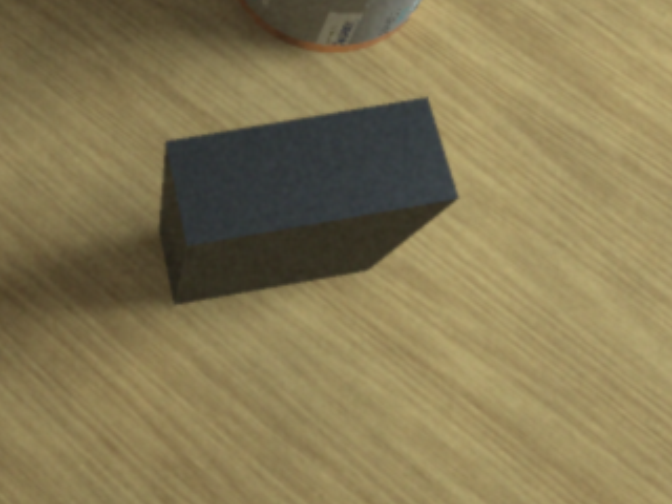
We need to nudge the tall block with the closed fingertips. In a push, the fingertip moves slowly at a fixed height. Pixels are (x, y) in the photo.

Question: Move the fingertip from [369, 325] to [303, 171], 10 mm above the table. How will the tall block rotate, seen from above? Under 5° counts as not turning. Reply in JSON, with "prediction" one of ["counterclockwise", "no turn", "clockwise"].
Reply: {"prediction": "counterclockwise"}
